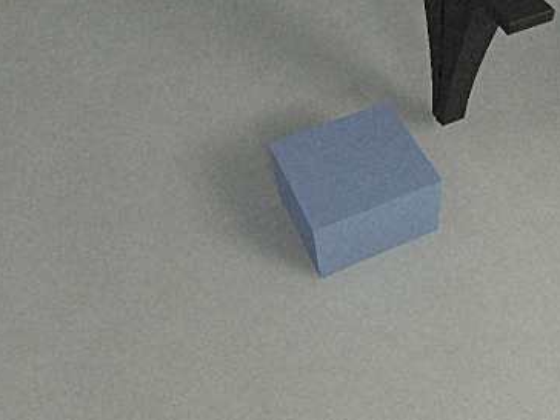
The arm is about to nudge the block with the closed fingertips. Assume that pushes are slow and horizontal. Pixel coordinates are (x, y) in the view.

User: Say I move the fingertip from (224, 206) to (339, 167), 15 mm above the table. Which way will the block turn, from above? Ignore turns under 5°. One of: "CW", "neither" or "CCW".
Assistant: CW
